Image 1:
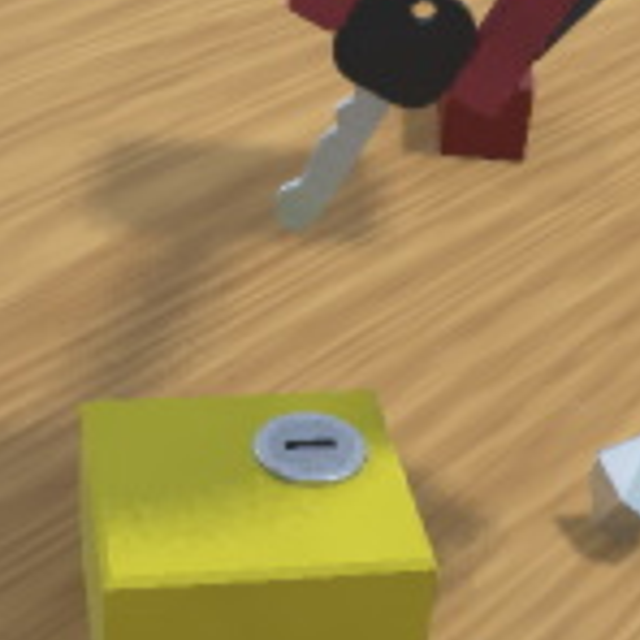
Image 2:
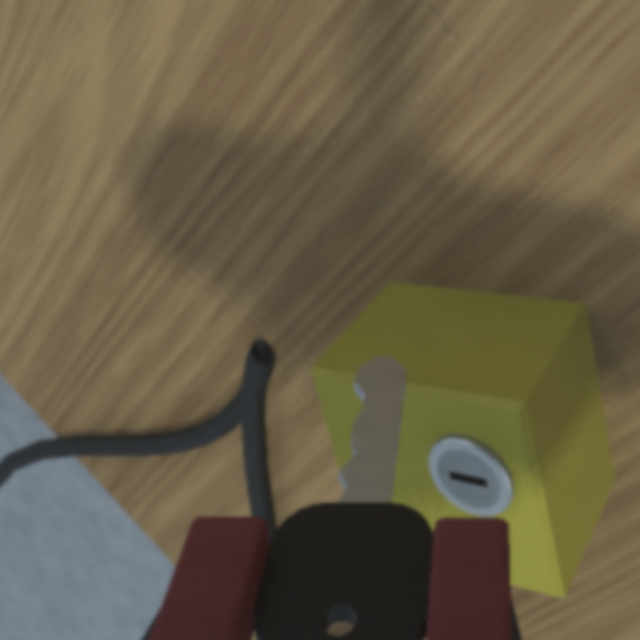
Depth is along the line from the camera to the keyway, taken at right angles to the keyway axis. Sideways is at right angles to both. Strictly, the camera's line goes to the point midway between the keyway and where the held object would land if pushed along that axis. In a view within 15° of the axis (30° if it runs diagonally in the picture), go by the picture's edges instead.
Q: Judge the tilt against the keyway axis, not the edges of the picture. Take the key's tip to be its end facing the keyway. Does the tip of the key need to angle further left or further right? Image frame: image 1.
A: Further right
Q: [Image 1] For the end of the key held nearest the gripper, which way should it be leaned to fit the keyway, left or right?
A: left
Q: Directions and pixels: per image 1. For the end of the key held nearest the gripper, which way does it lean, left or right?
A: right
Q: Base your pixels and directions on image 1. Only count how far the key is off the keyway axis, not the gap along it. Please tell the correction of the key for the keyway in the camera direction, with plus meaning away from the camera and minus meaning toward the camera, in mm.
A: -41.3 mm
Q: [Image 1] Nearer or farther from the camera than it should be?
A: farther
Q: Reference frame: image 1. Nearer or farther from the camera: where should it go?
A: nearer
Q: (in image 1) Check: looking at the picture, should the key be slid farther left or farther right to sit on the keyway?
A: Farther right
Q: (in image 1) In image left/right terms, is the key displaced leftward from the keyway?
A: Yes
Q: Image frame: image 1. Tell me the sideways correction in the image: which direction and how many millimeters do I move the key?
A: Right, 7.5 mm
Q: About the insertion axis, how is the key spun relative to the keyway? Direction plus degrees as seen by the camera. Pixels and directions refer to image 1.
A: CW 12°
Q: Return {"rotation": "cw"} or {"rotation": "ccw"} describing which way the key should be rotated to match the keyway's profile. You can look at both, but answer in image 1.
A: {"rotation": "ccw"}
